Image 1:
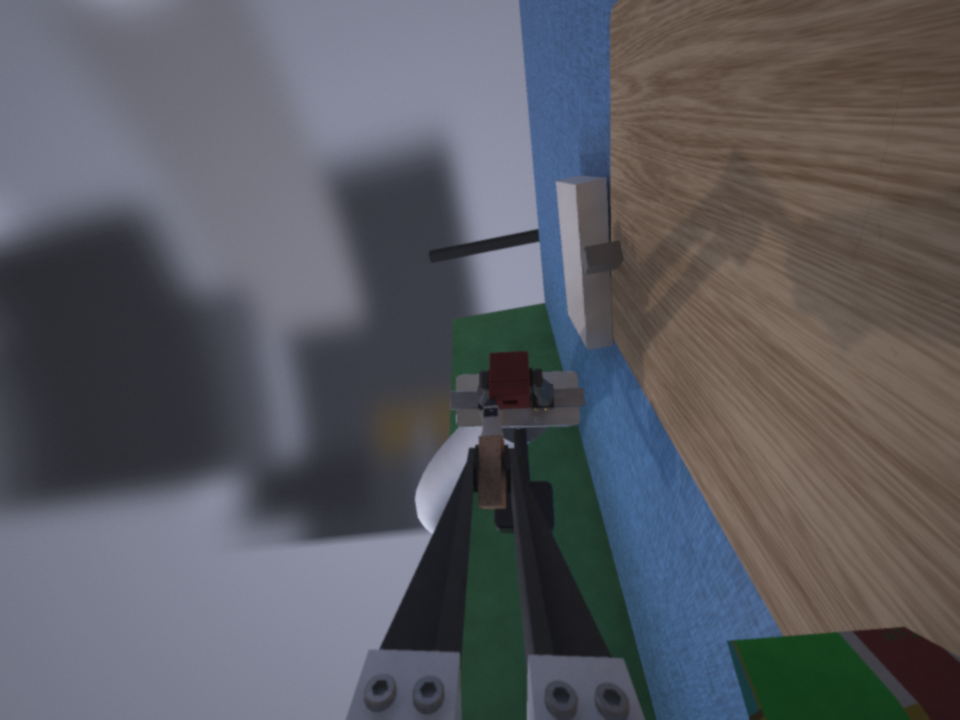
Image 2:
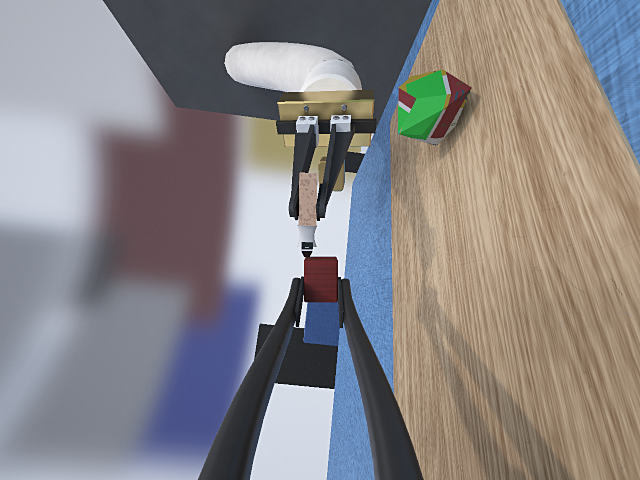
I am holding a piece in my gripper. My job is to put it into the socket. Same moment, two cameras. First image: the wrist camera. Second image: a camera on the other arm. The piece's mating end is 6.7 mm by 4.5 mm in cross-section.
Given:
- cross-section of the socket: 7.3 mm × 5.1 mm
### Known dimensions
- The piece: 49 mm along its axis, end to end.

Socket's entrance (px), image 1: (510, 402)
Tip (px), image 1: (491, 399)
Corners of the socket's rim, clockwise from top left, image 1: (502, 400), (517, 400), (517, 404), (503, 404)
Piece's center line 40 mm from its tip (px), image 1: (492, 485)
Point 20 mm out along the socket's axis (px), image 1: (510, 442)
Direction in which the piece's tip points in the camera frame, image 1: [0.02, -0.89, 0.46]
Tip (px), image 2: (306, 256)
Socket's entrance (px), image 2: (321, 258)
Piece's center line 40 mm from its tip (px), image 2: (307, 189)
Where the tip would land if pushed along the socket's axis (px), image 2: (306, 257)
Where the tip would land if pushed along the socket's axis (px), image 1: (491, 399)

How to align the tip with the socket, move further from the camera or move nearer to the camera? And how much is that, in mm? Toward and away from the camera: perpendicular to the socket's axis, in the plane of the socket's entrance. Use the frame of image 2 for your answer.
Nearer, 4 mm

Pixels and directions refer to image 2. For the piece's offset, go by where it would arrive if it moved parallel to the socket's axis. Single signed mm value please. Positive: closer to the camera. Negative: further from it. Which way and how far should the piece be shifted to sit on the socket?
4

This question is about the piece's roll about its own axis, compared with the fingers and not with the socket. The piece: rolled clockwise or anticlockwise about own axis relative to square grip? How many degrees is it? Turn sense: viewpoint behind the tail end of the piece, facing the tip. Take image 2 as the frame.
Can't tell exactly from this view: somewhere between 2 degrees anticlockwise and 43 degrees anticlockwise. I'd look again from closer, or from another side.

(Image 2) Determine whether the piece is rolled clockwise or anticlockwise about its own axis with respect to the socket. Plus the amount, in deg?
Hard to tell from this view: somewhere between 18 degrees clockwise and 24 degrees anticlockwise. I'd look again from closer, or from another side.

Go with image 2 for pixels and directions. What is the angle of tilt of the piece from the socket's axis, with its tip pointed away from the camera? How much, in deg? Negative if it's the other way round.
2
